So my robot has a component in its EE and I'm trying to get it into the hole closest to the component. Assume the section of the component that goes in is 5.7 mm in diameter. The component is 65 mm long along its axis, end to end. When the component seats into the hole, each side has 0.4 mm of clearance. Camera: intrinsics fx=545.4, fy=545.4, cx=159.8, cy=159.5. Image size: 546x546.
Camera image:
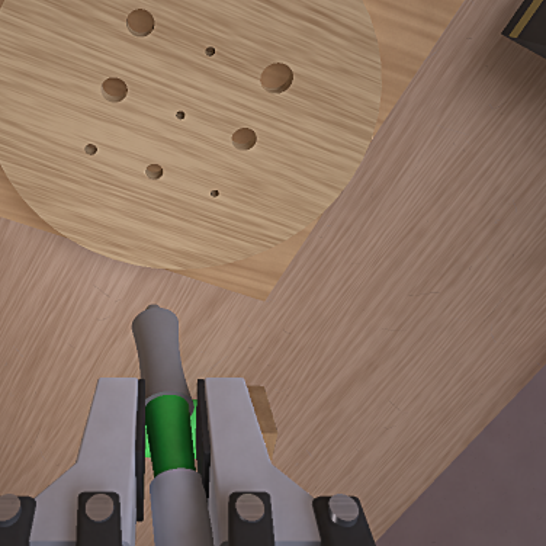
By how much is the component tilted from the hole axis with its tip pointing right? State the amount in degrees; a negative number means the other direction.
-6

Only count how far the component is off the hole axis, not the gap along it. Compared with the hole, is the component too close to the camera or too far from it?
Too far
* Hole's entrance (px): (154, 172)
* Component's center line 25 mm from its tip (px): (163, 385)
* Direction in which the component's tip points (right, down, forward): [-0.11, -0.48, 0.87]
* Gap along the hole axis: 63.0 mm
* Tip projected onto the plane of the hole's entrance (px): (154, 188)
